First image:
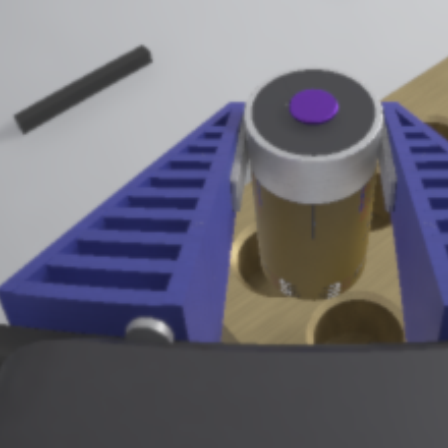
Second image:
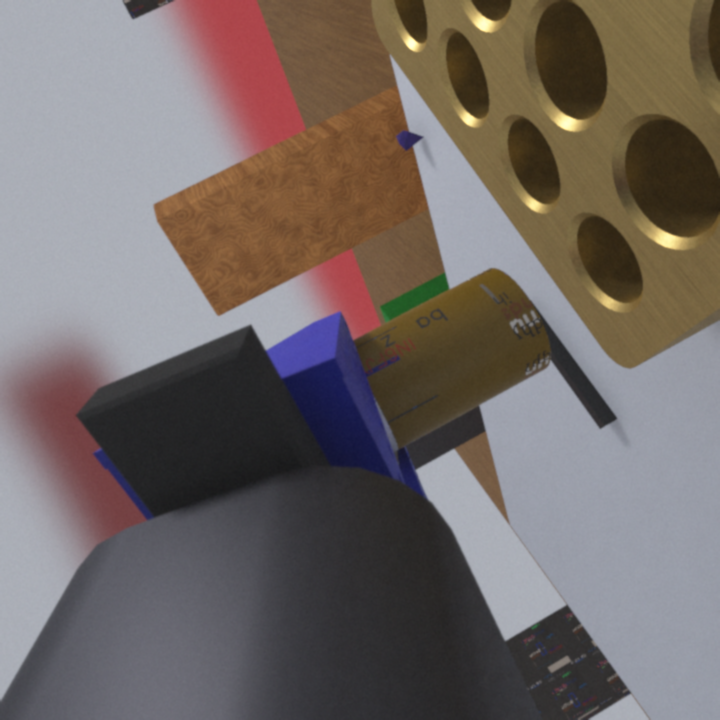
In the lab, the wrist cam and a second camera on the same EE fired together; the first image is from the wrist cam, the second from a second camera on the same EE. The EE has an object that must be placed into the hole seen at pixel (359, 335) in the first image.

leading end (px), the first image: [313, 256]
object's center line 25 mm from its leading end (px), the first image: [313, 193]
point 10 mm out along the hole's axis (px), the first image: [361, 320]
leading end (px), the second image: [516, 318]
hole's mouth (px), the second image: [661, 184]
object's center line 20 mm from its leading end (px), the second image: [440, 359]
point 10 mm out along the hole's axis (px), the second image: [623, 205]
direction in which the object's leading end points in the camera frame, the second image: [0.88, -0.47, 0.08]
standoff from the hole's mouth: 40.0 mm
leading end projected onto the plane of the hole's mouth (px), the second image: [664, 239]
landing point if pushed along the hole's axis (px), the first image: [313, 327]

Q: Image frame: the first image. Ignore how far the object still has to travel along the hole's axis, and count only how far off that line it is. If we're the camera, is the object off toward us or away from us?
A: away from us

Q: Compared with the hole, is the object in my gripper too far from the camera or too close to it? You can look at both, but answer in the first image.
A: It's too far from the camera.

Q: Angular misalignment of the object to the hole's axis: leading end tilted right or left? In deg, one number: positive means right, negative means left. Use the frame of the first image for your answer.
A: 0
